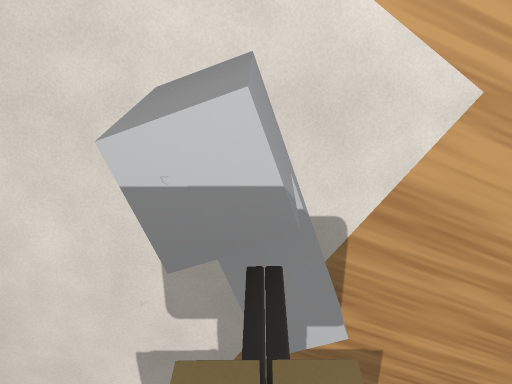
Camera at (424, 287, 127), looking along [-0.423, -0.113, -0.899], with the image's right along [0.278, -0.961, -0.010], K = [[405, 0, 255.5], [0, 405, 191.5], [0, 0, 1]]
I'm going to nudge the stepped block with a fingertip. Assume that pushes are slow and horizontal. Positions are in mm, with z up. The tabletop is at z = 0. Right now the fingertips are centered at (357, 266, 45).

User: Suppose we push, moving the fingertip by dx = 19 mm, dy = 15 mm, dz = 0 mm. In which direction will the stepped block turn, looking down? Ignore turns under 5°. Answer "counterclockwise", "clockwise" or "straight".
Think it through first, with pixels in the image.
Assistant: The push goes from (264, 297) to (226, 223).
In the image, it goes mostly up.
The center of mass is at (245, 203). Projected to the push's height, it's at (241, 251).
The push's line passes through the center of mass.
Pushing up, through the center of mass, slides it with almost no turn.
Answer: straight
